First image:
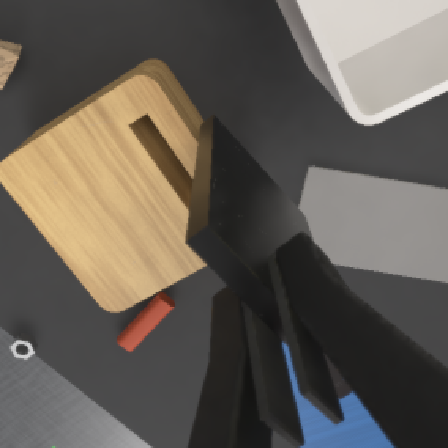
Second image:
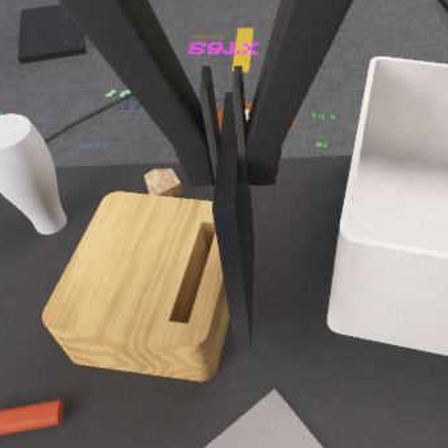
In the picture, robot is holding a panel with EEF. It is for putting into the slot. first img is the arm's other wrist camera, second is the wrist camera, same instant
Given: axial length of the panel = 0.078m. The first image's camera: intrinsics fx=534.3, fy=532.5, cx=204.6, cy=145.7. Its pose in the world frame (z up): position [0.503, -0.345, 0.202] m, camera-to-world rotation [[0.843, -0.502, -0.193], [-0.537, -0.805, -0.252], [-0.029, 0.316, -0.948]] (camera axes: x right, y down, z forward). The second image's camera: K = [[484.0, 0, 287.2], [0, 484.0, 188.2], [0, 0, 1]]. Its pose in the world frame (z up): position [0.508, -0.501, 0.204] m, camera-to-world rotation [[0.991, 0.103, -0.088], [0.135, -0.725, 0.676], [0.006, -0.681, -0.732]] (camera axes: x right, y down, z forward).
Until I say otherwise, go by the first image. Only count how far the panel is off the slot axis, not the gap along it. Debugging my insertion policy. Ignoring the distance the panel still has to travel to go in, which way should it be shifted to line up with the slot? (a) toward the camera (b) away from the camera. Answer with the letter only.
b

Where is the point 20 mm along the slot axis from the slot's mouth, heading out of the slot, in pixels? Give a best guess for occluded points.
(174, 202)

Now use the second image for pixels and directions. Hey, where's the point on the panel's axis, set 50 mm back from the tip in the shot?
(236, 210)

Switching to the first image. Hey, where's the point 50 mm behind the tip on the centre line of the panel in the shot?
(266, 245)

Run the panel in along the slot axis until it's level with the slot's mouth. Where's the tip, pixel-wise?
(253, 167)

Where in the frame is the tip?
(254, 171)

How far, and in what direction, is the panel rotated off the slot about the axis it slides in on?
9 degrees counterclockwise

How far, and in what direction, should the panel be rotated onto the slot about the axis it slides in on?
9 degrees clockwise

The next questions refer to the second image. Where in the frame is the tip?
(245, 292)

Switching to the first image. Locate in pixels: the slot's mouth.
(178, 178)

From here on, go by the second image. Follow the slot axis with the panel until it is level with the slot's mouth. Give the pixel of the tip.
(246, 296)

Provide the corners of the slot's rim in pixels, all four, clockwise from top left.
(201, 221), (218, 223), (188, 323), (168, 321)

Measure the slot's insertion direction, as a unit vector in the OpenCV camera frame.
[-0.01, 0.68, 0.73]

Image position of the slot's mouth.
(195, 268)

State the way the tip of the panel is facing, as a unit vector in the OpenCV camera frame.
[-0.01, 0.68, 0.73]

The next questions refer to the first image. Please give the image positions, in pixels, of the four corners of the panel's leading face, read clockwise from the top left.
(200, 124), (213, 113), (305, 215), (292, 225)

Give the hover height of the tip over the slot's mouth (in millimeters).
3.1 mm
